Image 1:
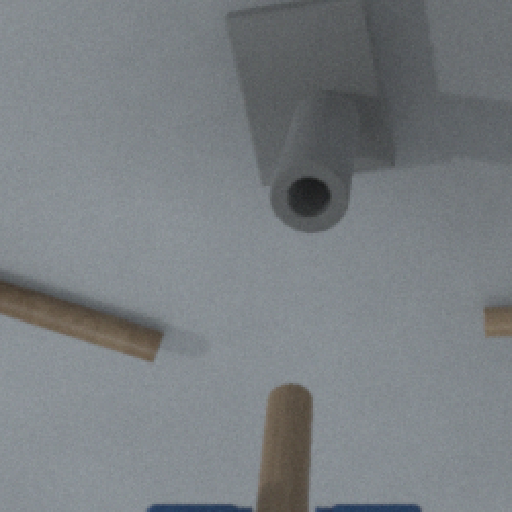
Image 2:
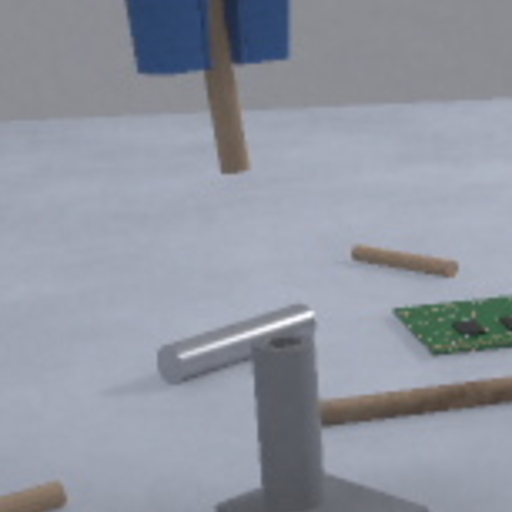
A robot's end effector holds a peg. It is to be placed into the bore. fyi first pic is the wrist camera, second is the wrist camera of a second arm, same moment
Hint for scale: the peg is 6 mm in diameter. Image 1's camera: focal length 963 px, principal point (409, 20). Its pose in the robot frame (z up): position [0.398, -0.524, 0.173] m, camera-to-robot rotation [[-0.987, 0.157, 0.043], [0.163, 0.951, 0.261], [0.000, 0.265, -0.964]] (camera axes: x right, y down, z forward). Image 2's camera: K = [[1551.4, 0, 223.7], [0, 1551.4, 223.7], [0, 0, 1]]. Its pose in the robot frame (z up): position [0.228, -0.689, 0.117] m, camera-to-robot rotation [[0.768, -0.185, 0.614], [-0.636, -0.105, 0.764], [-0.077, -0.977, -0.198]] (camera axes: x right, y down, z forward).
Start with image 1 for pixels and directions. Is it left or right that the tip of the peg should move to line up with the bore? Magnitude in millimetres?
3 mm left
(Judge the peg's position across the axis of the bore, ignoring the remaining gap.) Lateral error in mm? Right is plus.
3 mm
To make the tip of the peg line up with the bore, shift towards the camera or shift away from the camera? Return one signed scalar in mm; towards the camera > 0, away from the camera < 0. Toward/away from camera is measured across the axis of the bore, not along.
12
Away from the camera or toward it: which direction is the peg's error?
Away from the camera.
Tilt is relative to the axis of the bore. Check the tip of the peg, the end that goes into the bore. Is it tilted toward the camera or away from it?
Toward the camera
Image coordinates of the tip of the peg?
(290, 402)
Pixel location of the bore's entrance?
(309, 198)
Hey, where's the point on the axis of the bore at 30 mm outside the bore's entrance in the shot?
(286, 299)
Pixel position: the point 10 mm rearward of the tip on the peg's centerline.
(286, 460)
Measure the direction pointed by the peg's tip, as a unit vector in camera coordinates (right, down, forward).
[-0.06, -0.34, 0.94]
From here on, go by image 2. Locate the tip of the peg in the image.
(235, 171)
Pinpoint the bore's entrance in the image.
(282, 342)
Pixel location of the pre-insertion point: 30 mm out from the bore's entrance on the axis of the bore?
(272, 196)
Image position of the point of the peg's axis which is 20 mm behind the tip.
(219, 74)
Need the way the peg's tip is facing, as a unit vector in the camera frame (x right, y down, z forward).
[0.17, 0.97, 0.16]
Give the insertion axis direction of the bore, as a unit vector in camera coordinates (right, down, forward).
[0.08, 0.98, 0.20]
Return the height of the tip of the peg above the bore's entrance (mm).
34
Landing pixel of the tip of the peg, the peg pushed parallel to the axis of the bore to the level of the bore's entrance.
(247, 330)
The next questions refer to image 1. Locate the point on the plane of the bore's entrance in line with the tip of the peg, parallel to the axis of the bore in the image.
(314, 269)
